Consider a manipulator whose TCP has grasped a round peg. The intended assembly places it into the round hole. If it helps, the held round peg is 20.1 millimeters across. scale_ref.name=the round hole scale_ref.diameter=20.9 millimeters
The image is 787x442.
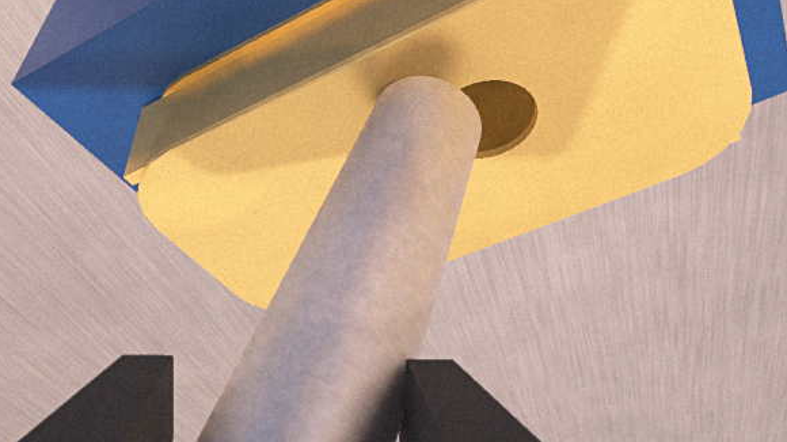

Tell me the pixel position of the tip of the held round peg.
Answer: (426, 123)

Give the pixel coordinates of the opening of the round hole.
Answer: (485, 121)

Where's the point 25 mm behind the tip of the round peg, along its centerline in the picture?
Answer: (391, 212)

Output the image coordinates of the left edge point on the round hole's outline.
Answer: (434, 135)

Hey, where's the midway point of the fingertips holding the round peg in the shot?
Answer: (288, 398)

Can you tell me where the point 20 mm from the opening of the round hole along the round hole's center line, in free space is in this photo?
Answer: (510, 196)

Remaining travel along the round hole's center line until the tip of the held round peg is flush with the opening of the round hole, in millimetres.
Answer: 7 mm

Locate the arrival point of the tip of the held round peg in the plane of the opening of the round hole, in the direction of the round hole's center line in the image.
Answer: (420, 98)

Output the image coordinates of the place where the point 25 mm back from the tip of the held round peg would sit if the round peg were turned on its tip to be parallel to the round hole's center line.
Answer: (451, 229)

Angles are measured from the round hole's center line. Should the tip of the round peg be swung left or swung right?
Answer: It should be swung left.

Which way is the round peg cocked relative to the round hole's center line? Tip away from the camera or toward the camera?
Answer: away

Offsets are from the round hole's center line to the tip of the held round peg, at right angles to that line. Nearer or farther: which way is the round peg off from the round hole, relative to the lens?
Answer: Nearer

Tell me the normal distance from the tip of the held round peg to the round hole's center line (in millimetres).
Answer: 15
